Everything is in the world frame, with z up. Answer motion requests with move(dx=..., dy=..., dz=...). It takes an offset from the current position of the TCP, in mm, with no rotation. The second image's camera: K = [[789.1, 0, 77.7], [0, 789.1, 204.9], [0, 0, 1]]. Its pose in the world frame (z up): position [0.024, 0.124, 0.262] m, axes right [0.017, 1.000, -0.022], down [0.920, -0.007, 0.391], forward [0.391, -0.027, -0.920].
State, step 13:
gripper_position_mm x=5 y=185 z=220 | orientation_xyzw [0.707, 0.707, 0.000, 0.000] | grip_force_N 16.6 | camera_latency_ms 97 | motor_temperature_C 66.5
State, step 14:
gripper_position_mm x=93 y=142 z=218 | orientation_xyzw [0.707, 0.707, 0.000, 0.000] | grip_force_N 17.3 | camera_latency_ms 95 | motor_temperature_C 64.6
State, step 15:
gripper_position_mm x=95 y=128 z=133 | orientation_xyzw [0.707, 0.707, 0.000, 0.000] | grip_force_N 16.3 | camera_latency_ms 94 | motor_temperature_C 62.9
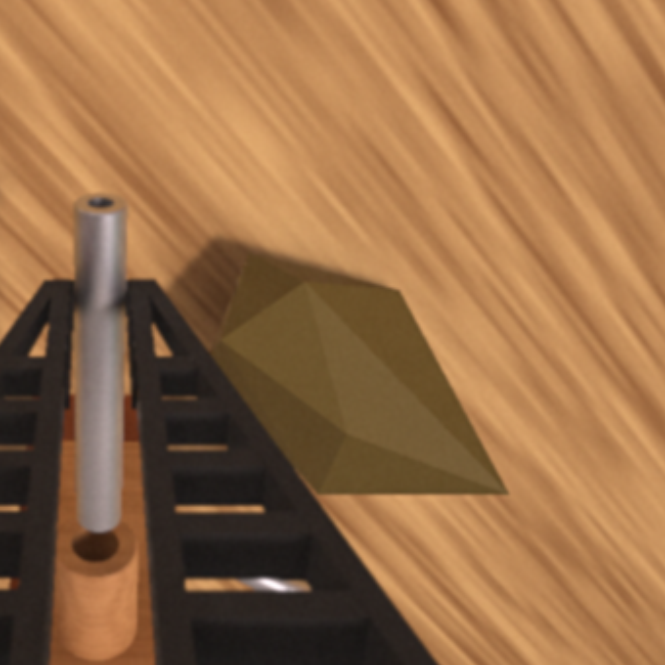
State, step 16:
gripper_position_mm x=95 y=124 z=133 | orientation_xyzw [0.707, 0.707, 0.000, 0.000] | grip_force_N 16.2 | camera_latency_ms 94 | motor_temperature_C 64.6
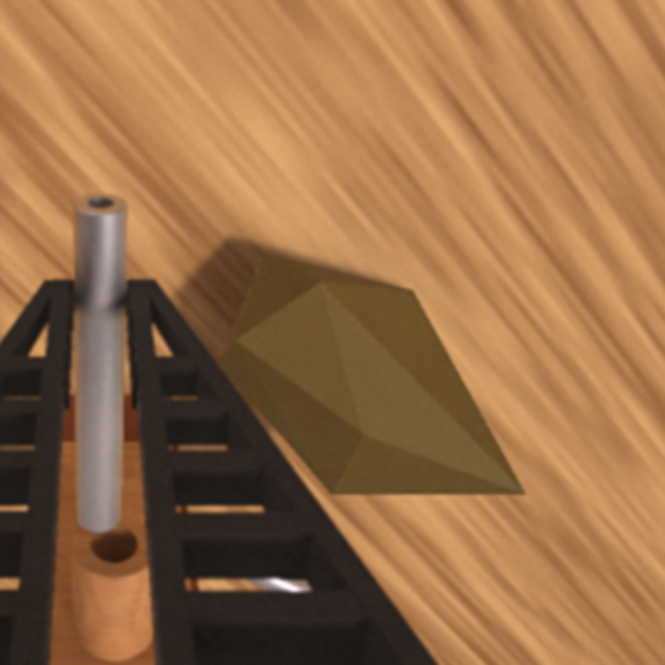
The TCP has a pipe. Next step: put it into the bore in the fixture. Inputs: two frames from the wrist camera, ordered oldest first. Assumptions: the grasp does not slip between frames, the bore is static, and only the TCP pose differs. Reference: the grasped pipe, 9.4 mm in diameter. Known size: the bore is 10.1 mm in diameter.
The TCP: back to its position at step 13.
move(dx=-90, dy=61, dz=87)
